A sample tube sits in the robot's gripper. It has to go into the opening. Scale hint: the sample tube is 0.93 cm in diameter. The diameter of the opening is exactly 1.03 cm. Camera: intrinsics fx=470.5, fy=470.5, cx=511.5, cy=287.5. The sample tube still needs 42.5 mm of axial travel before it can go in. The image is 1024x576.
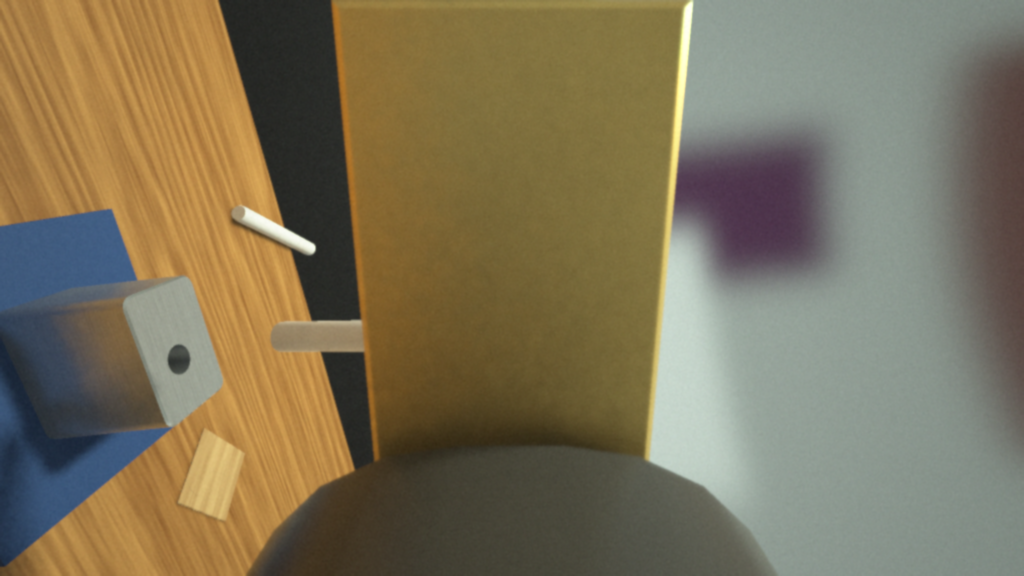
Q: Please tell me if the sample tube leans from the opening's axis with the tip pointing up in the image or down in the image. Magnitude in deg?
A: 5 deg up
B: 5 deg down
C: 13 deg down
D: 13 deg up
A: A
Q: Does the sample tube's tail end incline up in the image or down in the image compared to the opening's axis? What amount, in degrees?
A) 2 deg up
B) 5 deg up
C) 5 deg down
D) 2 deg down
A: C
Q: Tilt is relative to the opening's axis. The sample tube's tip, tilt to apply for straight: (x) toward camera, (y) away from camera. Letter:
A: x
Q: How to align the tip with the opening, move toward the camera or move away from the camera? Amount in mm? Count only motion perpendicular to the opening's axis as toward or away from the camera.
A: away, 14 mm
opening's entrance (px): [179, 359]
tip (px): [278, 336]
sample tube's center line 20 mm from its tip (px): [341, 336]
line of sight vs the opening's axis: 52 deg
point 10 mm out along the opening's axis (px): [207, 356]
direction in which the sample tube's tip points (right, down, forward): [-1.00, 0.02, 0.09]
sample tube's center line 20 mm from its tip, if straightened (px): [342, 330]
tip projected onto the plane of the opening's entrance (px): [145, 351]
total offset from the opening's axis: 14 mm
